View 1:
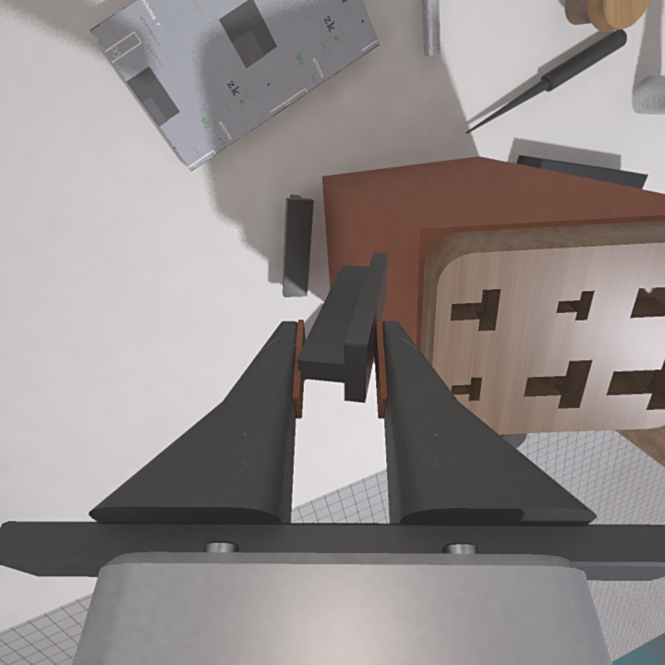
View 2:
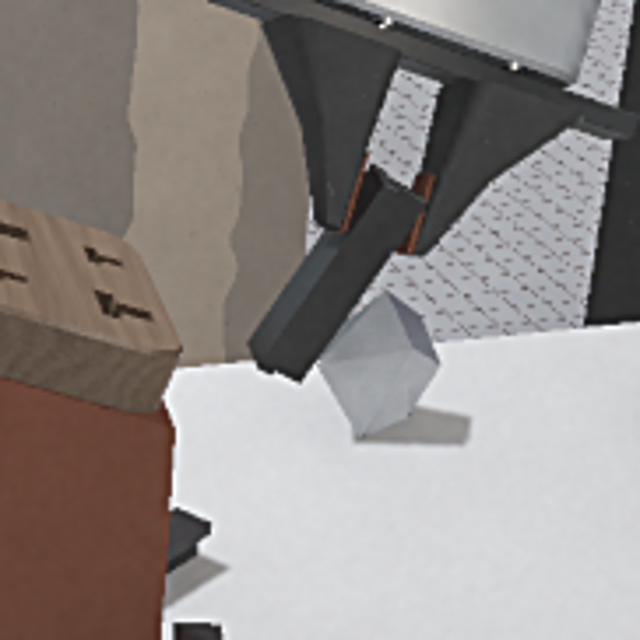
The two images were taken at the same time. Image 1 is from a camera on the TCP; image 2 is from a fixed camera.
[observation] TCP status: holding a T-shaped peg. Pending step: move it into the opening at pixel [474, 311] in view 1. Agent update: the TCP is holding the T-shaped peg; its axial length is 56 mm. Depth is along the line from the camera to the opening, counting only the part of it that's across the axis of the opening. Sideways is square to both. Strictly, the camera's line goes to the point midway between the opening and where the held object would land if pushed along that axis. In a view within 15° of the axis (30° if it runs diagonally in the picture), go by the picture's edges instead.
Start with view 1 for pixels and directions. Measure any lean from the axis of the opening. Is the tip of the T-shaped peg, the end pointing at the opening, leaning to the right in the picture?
Yes
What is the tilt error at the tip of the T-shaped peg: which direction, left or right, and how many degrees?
Right, 9°
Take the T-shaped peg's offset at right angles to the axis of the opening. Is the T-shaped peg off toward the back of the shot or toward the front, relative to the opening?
Toward the front
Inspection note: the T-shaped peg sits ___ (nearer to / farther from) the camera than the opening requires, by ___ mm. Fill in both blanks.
Nearer to, 28.1 mm
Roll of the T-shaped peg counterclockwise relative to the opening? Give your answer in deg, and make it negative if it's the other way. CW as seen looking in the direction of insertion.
-3
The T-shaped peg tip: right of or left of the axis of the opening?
Left
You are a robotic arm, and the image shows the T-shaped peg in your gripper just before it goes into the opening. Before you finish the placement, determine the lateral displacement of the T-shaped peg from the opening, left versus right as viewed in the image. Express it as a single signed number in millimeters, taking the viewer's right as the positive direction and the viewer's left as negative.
-27.8 mm
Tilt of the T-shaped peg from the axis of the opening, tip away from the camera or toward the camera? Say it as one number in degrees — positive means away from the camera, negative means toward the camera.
+5
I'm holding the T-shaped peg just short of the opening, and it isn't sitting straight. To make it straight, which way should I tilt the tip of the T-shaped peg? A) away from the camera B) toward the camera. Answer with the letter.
B
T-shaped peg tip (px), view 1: (364, 273)
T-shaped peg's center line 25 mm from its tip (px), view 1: (353, 307)
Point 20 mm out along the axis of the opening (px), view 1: (492, 342)
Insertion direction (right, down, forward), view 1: [0.01, -0.50, 0.87]
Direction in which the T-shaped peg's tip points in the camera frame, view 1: [0.18, -0.48, 0.86]
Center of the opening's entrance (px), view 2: (126, 309)
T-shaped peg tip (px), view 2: (274, 368)
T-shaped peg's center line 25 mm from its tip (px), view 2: (330, 287)
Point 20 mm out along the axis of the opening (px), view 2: (156, 240)
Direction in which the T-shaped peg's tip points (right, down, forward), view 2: [-0.50, 0.80, 0.32]
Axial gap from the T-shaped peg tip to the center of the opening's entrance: 2.5 mm
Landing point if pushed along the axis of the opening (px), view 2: (270, 376)
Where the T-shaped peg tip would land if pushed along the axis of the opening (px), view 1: (364, 270)
